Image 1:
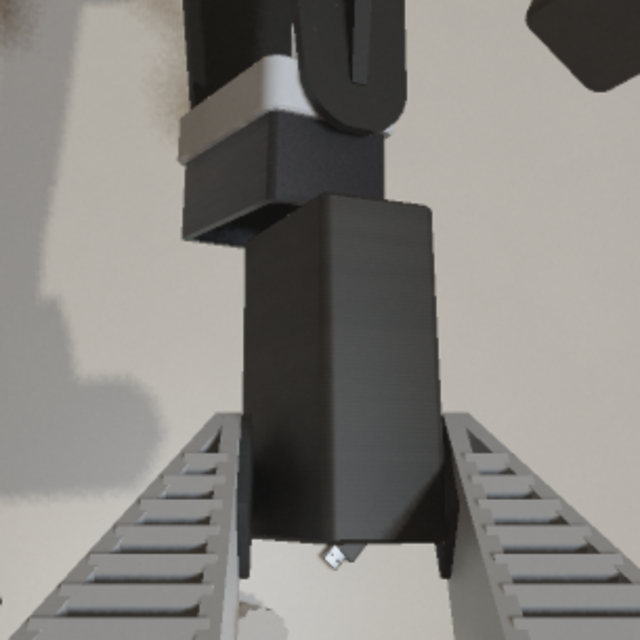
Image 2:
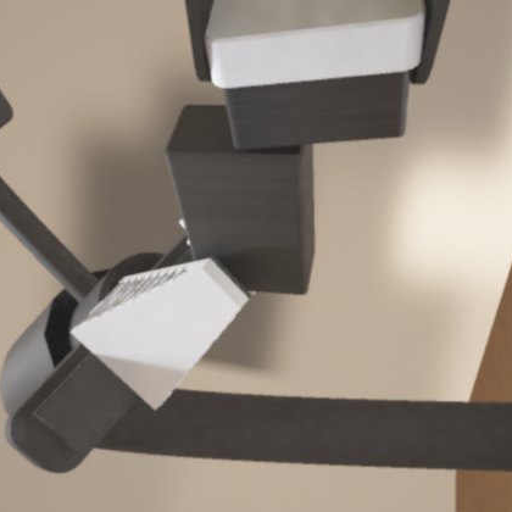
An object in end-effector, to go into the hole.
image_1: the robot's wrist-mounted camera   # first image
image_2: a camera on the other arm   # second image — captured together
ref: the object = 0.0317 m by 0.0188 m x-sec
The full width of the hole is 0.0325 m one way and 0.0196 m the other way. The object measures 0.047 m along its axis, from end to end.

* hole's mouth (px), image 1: (278, 229)
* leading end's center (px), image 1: (332, 224)
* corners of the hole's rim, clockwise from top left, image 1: (189, 239), (273, 201), (376, 218), (281, 252)
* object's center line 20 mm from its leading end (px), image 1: (334, 350)
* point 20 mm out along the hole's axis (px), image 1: (275, 343)
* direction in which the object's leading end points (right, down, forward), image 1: [0.00, -0.94, 0.33]
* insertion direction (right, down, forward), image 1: [0.02, -0.95, 0.30]
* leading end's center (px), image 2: (238, 128)
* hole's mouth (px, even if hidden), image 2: (318, 110)
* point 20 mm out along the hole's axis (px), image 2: (322, 183)
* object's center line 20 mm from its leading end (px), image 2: (248, 196)
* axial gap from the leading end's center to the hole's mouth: 0.3 cm
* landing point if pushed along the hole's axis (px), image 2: (236, 117)
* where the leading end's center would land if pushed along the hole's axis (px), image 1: (332, 207)

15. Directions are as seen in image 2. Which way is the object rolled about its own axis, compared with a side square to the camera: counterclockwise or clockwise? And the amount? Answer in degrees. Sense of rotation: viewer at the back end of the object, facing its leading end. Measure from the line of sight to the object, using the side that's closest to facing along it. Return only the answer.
17° counterclockwise

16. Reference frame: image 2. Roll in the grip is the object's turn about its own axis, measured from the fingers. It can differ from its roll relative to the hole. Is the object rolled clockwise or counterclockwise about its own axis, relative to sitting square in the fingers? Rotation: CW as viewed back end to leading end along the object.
clockwise

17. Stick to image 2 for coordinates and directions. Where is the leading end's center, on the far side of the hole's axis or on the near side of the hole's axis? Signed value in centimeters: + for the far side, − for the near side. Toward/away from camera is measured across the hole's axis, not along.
0.3

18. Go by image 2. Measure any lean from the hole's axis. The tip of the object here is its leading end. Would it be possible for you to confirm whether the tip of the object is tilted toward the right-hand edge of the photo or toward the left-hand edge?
It is tilted toward the right-hand edge.

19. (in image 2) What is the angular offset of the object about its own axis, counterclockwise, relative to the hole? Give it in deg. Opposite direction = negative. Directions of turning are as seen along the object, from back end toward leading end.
6

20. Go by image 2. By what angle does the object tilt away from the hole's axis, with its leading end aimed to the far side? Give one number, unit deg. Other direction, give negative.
0

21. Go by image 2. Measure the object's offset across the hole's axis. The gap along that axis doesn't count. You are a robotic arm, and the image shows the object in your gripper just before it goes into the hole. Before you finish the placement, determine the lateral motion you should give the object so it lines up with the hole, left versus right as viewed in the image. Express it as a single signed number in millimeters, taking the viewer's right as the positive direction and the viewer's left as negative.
+18 mm

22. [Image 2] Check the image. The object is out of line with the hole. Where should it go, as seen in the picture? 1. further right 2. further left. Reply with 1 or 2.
1
